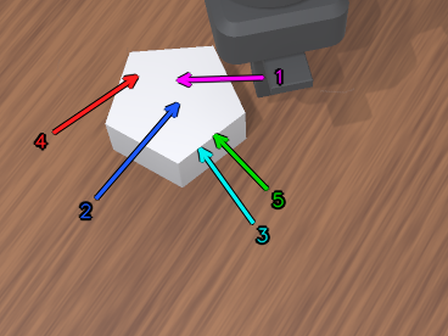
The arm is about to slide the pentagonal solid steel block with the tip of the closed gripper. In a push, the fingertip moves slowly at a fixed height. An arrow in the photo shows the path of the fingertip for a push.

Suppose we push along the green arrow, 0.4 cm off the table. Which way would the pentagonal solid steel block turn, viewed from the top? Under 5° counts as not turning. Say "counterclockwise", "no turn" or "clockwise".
counterclockwise
